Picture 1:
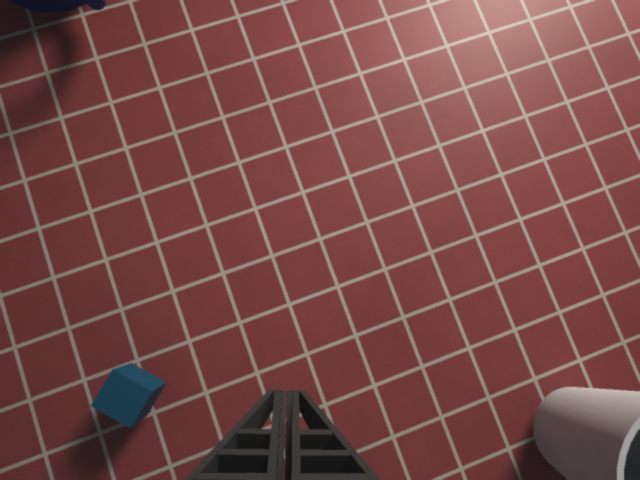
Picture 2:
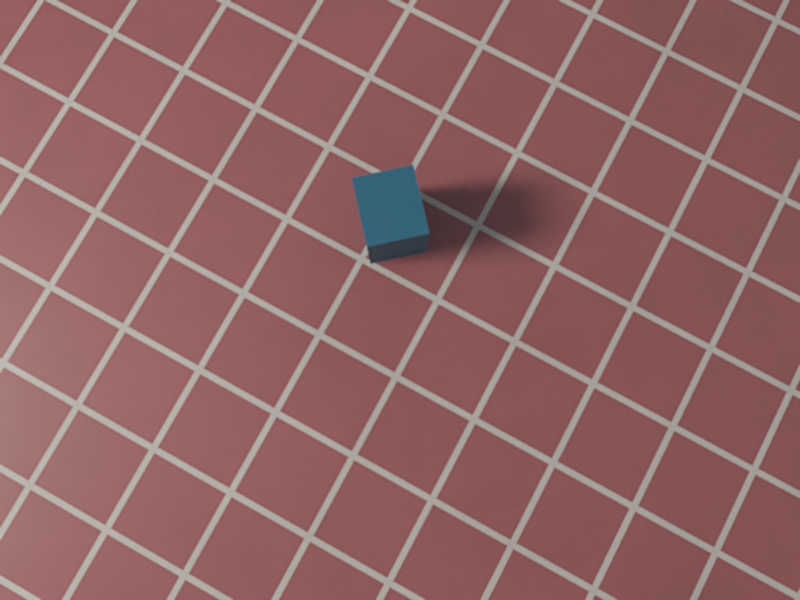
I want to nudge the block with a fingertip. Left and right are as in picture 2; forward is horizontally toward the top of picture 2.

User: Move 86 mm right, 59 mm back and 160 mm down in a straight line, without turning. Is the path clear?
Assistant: No
